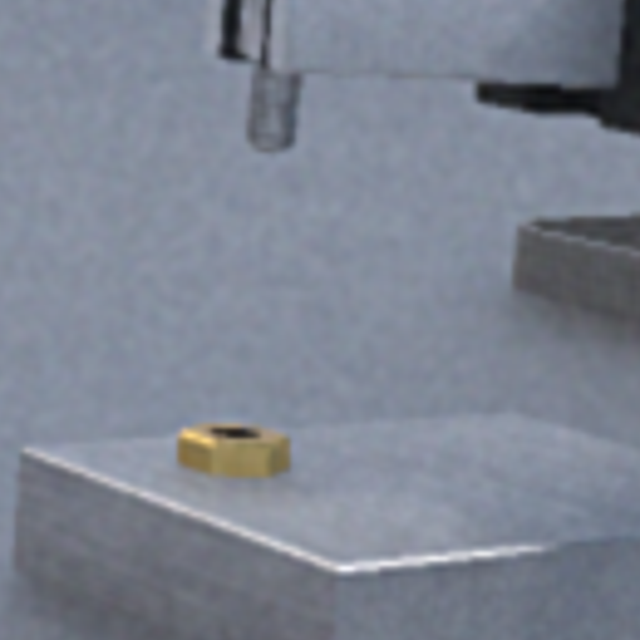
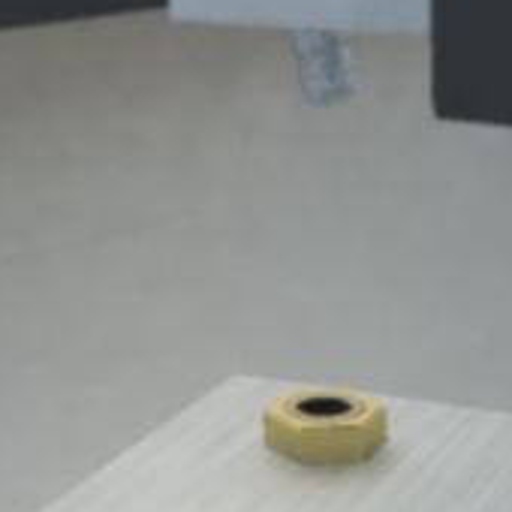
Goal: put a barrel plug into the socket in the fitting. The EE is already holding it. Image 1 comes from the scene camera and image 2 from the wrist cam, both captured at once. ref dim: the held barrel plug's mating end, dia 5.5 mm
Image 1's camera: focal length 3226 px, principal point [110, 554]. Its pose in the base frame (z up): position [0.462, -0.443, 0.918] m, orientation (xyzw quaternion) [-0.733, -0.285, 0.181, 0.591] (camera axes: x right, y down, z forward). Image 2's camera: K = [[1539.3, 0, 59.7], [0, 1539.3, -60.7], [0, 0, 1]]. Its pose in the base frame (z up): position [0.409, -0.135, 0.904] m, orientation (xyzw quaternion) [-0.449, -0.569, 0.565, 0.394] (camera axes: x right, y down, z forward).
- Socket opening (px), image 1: [235, 433]
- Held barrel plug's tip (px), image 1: [268, 148]
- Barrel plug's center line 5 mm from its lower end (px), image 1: [274, 104]
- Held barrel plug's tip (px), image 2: [331, 100]
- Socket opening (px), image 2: [324, 407]
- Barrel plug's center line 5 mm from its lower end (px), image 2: [321, 54]
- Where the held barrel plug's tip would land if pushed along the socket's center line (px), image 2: [347, 406]
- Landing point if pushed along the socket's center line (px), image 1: [245, 430]
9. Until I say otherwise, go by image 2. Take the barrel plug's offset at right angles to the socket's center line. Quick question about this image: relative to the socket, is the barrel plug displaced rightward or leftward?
It's displaced rightward.
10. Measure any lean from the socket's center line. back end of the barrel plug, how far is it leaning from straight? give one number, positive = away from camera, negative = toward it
-7°
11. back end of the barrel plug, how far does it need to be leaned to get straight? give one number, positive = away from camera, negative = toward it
+7°
